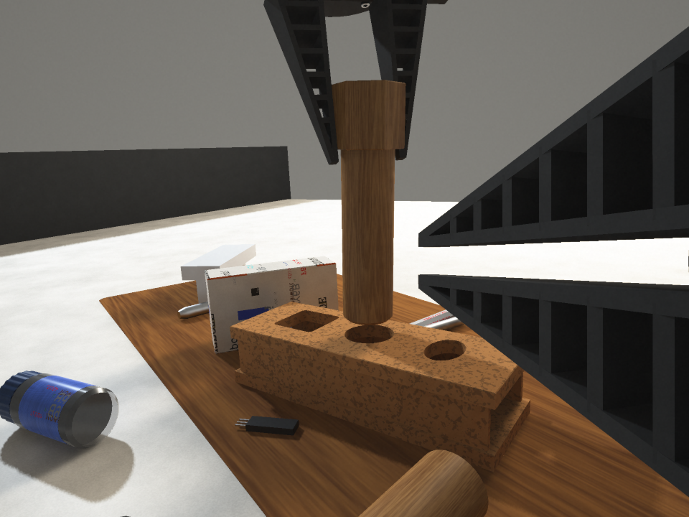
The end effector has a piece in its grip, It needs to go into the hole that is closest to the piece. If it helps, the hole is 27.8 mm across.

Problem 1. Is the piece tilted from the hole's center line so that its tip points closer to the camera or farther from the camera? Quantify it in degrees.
2 degrees farther
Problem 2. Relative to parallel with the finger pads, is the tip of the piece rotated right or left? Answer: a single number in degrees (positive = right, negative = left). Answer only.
-2
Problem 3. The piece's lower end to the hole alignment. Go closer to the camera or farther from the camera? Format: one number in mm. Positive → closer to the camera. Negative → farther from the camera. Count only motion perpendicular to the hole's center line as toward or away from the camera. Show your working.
Tip at [367, 316], hole at [369, 333]
Gap along the axis ≈ 9.5 mm
Pushed straight in, it lands at [368, 333]
Its miss has a component of 0.6 px farther from the camera
Scale that way ≈ 0.66 px/mm
Offset = 0.6 / 0.66 = 0.9 mm
=> +0.9
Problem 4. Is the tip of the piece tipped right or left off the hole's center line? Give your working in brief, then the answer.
Tip at [367, 316]
50 mm back along its center line: [367, 228]
If it were straight, that would be at [364, 227]
The difference has a component of 3.3 px right
At about 1.89 px/mm, that's 3.3 / 1.89 = 1.7 mm
Its rear end leans asin(1.7 / 50) = 2° that way, so its tip points left
=> left
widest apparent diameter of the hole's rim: 50 px
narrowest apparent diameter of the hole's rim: 18 px
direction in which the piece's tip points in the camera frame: [0.01, 0.97, 0.25]
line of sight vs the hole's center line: 69 degrees
